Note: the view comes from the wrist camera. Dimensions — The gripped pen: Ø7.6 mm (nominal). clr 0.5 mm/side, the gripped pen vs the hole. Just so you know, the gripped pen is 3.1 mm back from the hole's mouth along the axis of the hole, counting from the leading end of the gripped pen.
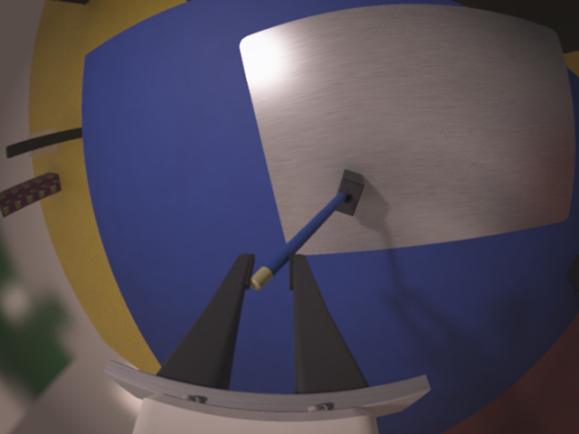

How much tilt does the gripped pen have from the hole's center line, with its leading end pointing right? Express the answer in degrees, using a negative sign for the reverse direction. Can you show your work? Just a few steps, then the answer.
Leading end at [347, 190]
50 mm back along its center line: [321, 217]
If it were straight, that would be at [345, 210]
The difference has a component of 24.5 px left
At about 1.5 px/mm, that's 24.5 / 1.5 = 16.3 mm
Its back end leans asin(16.3 / 50) = 19° that way, so its leading end points right
Answer: +19
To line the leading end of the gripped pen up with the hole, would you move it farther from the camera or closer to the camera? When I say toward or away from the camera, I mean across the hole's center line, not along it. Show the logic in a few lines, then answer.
Leading end at [347, 190], hole at [347, 198]
Gap along the axis ≈ 3.1 mm
Pushed straight in, it lands at [347, 189]
Its miss has a component of 9.5 px closer to the camera
Scale that way ≈ 1.1 px/mm
Offset = 9.5 / 1.1 = 8.6 mm
Answer: farther
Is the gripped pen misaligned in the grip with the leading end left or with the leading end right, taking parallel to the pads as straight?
right
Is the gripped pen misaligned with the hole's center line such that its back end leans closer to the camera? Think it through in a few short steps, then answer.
Leading end at [347, 190]
50 mm back along its center line: [321, 217]
If it were straight, that would be at [345, 210]
The difference has a component of 11.9 px farther from the camera
At about 1.4 px/mm, that's 11.9 / 1.4 = 8.5 mm
Its back end leans asin(8.5 / 50) = 10° that way, so its leading end points closer to the camera
Answer: no
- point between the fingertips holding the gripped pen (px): [271, 256]
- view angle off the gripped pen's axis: 32°
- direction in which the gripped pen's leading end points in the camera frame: [0.56, -0.47, 0.68]
